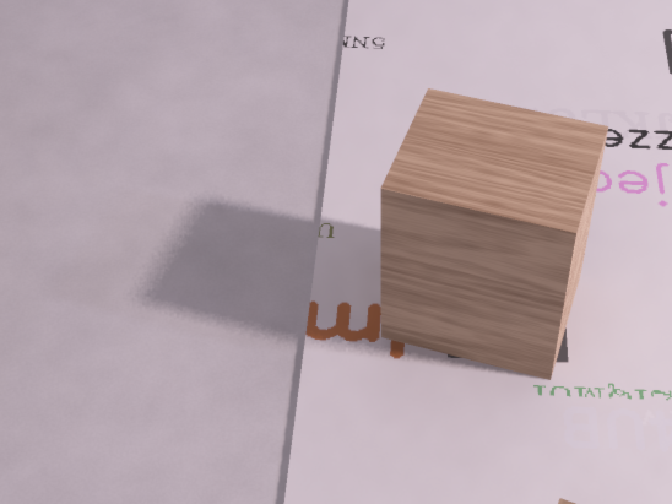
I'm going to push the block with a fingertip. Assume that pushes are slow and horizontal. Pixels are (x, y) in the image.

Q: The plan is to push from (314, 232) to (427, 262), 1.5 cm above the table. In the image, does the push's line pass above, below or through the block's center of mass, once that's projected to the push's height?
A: Through it

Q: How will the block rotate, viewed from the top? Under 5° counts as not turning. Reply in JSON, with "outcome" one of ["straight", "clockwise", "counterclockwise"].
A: {"outcome": "straight"}
